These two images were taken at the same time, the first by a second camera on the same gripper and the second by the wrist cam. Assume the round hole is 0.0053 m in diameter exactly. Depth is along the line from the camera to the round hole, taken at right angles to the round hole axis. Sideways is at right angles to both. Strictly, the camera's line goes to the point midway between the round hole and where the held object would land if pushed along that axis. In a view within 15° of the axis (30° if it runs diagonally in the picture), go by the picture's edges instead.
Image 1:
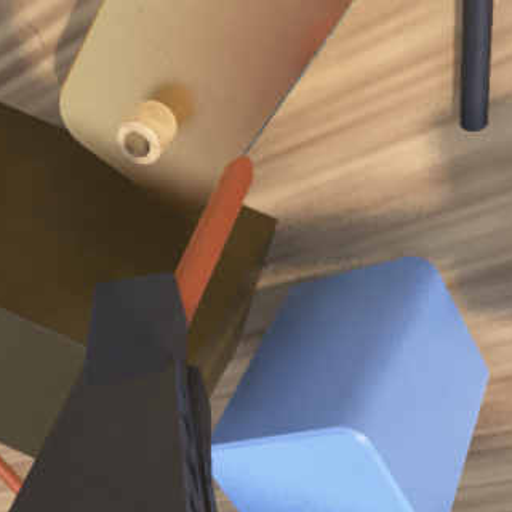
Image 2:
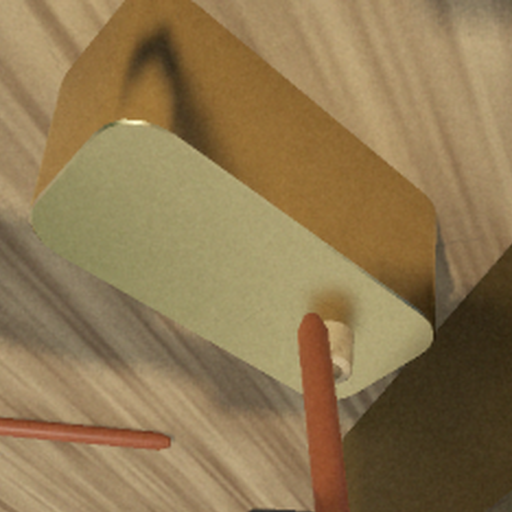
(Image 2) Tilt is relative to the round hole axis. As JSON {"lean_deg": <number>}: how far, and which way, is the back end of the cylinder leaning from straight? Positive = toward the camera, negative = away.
{"lean_deg": 2}

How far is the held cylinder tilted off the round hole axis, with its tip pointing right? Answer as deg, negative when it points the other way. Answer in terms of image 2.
-8

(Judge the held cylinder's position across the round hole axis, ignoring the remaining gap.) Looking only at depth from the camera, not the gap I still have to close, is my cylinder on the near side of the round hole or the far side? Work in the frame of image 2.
It's on the near side.

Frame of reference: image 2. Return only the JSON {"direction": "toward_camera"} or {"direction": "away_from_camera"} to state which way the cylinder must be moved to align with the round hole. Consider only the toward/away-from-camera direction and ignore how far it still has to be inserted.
{"direction": "away_from_camera"}
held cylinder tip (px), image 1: (244, 161)
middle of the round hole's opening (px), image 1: (136, 144)
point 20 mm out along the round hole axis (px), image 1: (85, 205)
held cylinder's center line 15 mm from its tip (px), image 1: (215, 224)
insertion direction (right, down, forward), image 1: [0.37, -0.67, 0.65]
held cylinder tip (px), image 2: (311, 318)
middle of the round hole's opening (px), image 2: (328, 371)
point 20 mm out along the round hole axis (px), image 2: (322, 463)
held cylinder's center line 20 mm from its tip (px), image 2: (322, 421)
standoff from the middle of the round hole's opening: 8.8 mm
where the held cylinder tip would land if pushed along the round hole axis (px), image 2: (314, 275)
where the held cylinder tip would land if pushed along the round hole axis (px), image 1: (262, 134)
